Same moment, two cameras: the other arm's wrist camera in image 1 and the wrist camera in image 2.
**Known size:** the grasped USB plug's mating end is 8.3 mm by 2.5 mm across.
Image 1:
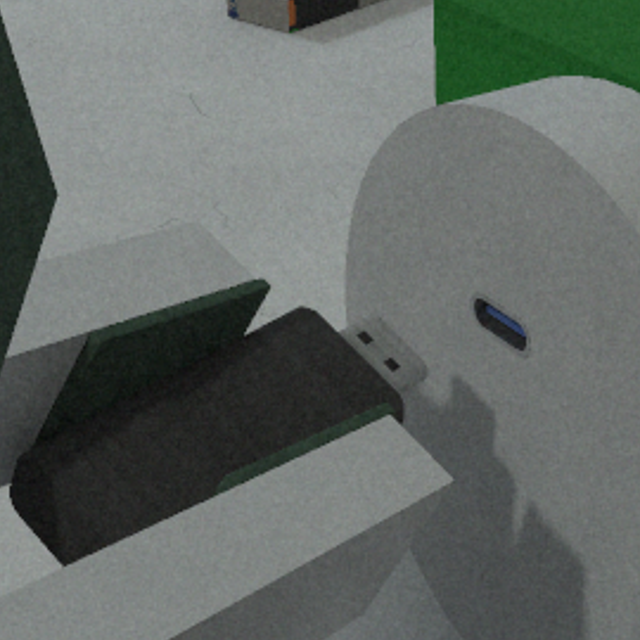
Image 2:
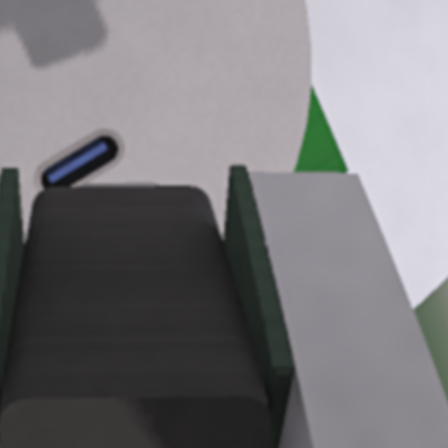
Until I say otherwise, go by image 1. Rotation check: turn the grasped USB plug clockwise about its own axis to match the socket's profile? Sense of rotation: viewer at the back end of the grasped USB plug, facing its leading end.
No

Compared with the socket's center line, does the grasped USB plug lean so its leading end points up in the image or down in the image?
Up

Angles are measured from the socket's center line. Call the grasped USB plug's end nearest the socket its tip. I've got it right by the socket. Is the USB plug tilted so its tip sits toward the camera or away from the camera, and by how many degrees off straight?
Tip away from the camera, 12.8°

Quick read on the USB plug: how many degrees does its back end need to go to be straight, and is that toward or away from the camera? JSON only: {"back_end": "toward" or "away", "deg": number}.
{"back_end": "away", "deg": 12.8}

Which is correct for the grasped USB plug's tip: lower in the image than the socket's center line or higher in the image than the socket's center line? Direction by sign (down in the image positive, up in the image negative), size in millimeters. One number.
-1.2

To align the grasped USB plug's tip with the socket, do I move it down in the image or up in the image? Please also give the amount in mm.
Down, 1.2 mm
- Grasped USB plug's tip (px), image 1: (398, 345)
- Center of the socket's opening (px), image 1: (500, 324)
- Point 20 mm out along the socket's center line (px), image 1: (319, 387)
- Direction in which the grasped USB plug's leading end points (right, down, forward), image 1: [0.60, -0.32, 0.73]
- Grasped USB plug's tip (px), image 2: (119, 194)
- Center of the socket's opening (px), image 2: (79, 164)
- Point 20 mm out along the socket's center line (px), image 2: (135, 216)
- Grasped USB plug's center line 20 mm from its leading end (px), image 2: (126, 300)
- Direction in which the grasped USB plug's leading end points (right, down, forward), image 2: [0.00, -0.50, 0.86]
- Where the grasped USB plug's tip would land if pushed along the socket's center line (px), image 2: (90, 168)
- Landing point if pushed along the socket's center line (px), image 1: (495, 312)
